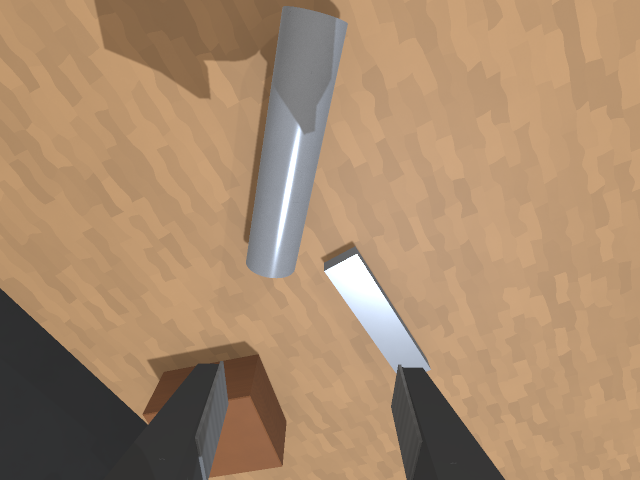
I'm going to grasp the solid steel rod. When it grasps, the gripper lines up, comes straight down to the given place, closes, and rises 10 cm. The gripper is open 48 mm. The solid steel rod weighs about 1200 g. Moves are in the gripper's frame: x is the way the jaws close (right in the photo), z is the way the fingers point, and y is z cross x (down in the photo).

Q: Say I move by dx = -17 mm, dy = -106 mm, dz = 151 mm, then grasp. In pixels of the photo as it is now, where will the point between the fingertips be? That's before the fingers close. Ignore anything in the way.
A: [288, 16]

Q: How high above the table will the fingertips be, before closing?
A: 18 mm

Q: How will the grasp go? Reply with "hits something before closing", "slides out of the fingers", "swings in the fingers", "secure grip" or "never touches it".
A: hits something before closing
